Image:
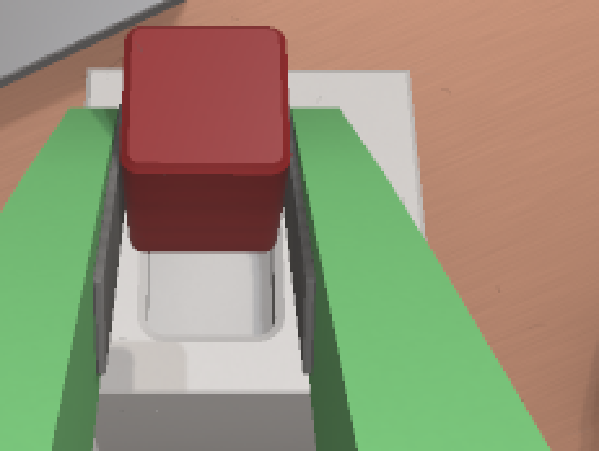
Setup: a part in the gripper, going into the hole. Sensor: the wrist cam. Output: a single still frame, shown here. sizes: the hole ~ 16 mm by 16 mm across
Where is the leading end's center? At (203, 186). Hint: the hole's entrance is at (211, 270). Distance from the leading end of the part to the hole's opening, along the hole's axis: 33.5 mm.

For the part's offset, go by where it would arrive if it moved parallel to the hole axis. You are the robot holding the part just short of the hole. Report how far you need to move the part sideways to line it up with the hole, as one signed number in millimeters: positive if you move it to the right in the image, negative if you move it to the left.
+1.2 mm

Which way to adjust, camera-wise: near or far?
Far.

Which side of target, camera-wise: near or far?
Near.
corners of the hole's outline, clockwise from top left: (148, 210), (272, 210), (276, 332), (145, 332)
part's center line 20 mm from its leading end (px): (205, 96)
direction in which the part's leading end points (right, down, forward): [-0.01, 0.52, 0.85]
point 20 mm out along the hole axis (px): (213, 208)
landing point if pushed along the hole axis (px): (200, 295)
